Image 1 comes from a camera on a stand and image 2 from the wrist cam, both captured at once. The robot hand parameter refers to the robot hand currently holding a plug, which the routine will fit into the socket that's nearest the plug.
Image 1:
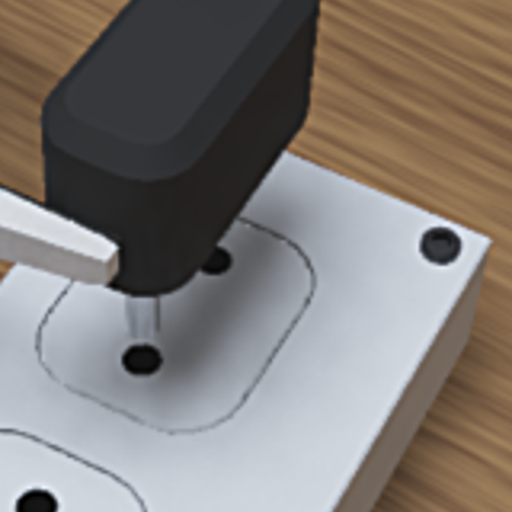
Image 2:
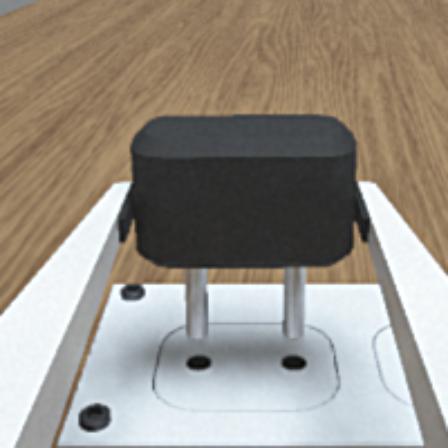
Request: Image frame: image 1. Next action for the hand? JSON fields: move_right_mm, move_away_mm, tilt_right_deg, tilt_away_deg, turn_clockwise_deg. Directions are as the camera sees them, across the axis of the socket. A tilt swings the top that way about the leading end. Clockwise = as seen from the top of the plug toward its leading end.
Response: {"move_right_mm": -0.1, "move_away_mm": -0.1, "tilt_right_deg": 0, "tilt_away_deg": 0, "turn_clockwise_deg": 0}
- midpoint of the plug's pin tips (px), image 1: [179, 277]
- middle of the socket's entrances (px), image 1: [178, 308]
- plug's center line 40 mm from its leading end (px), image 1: [186, 53]
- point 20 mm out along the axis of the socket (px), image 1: [181, 209]
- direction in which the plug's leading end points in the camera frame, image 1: [-0.08, 0.62, 0.78]
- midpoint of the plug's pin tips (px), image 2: [245, 334]
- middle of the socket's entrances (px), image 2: [246, 363]
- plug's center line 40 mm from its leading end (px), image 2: [244, 143]
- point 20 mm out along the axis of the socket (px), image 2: [246, 274]
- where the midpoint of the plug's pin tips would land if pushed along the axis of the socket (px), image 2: [245, 363]
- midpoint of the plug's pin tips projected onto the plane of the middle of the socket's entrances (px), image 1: [178, 308]
